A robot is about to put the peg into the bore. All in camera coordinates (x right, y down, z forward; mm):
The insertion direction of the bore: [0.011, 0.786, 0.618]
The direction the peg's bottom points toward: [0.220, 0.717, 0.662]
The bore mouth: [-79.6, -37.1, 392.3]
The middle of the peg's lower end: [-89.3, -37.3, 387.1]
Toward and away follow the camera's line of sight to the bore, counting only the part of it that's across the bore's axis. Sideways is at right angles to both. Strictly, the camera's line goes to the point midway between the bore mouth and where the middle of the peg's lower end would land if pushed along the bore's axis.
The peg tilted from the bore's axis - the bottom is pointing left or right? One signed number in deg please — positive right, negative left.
13
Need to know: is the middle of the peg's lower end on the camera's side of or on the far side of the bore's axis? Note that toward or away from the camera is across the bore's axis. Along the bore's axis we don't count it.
camera's side
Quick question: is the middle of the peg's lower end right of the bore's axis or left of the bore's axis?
left
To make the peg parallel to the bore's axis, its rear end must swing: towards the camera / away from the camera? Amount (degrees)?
away, 1°
